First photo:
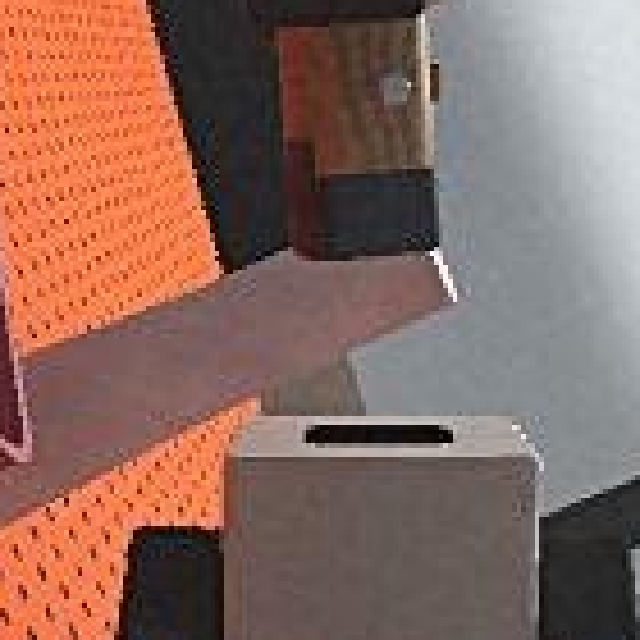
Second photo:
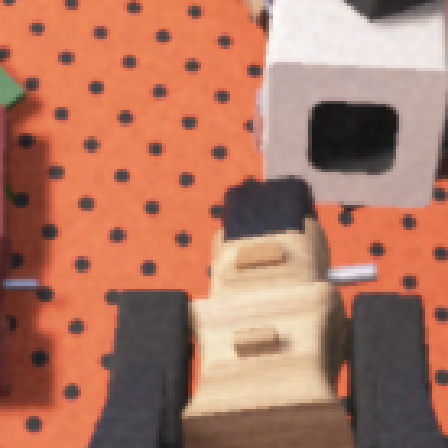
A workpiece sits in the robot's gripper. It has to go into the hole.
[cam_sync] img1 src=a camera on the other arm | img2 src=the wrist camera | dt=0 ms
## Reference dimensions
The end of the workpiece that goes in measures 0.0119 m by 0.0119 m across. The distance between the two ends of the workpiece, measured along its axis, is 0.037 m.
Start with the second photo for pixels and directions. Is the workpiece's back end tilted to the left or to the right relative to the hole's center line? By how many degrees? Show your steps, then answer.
Tip at (272, 209)
30 mm back along its center line: (269, 391)
If it were straight, that would be at (253, 379)
The difference has a component of 16.1 px to the right
At about 8.47 px/mm, that's 16.1 / 8.47 = 1.9 mm
Its back end leans asin(1.9 / 30) = 4° that way, so its tip points to the left
Answer: Right, 4°
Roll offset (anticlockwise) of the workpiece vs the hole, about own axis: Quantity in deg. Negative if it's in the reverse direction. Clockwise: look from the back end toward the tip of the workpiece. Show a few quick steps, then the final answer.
Across its tip, its midline runs from (232, 215) to (313, 203)
Matched to the hole, that would run from (231, 208) to (314, 210)
So it's rolled about 13° anticlockwise
Answer: +13
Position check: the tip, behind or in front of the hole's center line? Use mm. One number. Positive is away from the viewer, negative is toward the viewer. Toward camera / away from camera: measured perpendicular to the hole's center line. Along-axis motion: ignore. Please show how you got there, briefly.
The second photo: tip at (272, 209), hole at (352, 138)
The first photo: tip at (365, 251), hole at (378, 434)
Let g be the gap along the axis, d the offset away from the second photo's camera, and s the offset to the right in the second photo
s ≈ -10.3 mm
In the second photo it looks 9.7 mm out along the axis: 0.61 g + 0.79 d + 0.04 s = 9.7
In the first photo it looks 16.2 mm out along the axis: 0.99 g - 0.14 s = 16.2
Solving: g = 14.9 mm, d = 1.3 mm
Answer: +1.3
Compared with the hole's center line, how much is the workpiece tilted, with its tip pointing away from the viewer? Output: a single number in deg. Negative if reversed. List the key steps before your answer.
If it were straight, the workpiece would be seen about 42° from end-on
It's seen about 46° from end-on
Its back end leans 46 - 42 = 4° away from the viewer, so its tip points toward the viewer
Answer: -4
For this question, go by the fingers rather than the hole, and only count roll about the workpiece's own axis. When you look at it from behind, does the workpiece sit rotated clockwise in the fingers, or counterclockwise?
counterclockwise
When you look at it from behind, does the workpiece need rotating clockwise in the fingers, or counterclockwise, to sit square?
clockwise
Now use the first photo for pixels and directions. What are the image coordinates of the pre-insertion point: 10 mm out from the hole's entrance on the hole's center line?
(378, 315)
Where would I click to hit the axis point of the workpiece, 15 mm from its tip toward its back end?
(352, 75)
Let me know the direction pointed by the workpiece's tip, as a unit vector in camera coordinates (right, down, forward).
[0.07, 0.95, 0.29]
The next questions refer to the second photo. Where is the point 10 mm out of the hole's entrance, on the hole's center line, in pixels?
(350, 184)
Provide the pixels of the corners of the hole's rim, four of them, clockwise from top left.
(310, 99), (401, 104), (393, 176), (306, 170)
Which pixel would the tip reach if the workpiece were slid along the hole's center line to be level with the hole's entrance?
(280, 140)
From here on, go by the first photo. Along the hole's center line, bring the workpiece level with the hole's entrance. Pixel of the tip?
(365, 419)
